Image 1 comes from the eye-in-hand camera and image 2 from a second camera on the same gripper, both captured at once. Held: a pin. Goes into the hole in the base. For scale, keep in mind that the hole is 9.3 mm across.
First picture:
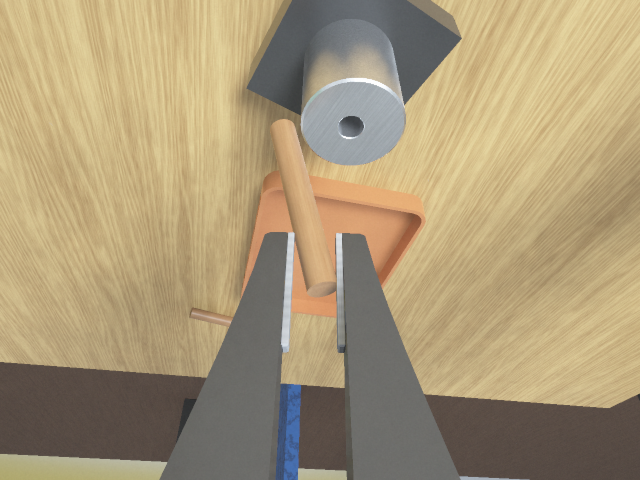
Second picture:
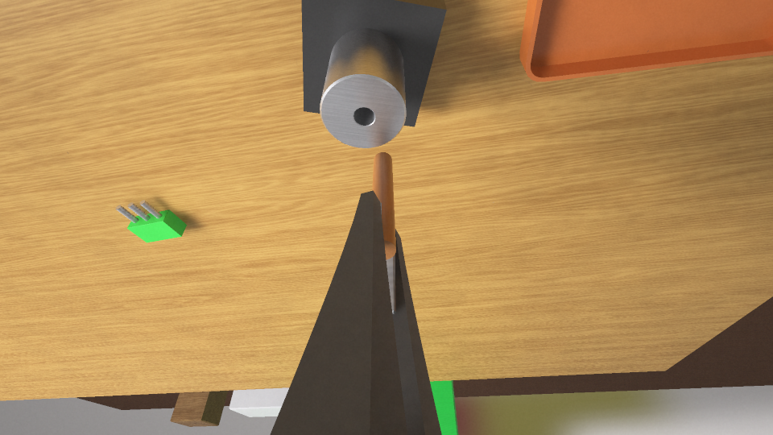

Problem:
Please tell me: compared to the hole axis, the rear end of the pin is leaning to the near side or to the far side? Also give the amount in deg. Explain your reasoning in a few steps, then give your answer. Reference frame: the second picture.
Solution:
If it were straight, the pin would be seen about 42° from end-on
It's seen about 28° from end-on
Its rear end leans 42 - 28 = 14° to the near side, so its leading end points to the far side
Answer: 14° to the near side
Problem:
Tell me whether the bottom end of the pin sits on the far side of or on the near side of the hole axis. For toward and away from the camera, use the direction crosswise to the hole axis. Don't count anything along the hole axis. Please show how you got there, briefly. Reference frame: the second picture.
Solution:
The second picture: leading end at (382,160), hole at (364,117)
The first picture: leading end at (282,129), hole at (350,127)
Let g be the gap along the axis, d the offset away from the second picture's camera, and s the offset to the right in the second picture
s ≈ 9.4 mm
In the second picture it looks 19.3 mm out along the axis: 0.58 g + 0.82 d - 0.04 s = 19.3
In the first picture it looks -1.4 mm out along the axis: 0.6 g - 0.41 d + 0.69 s = -1.4
Solving: g = 2.2 mm, d = 22.4 mm
Answer: far side
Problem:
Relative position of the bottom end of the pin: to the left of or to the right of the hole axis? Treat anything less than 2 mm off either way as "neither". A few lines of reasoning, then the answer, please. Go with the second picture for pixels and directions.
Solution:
Leading end at (382,160), hole at (364,117)
Gap along the axis ≈ 2.4 mm
Pushed straight in, it lands at (382,157)
Its miss has a component of 20.3 px right
Scale that way ≈ 2.16 px/mm
Offset = 20.3 / 2.16 = 9.4 mm
Answer: right
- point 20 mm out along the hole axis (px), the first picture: (353,164)
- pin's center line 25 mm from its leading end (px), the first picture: (295,181)
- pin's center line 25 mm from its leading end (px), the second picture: (382,187)
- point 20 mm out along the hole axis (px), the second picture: (362,146)
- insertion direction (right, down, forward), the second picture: [0.00, -0.78, 0.63]
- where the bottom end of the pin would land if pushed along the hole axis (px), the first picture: (282,125)
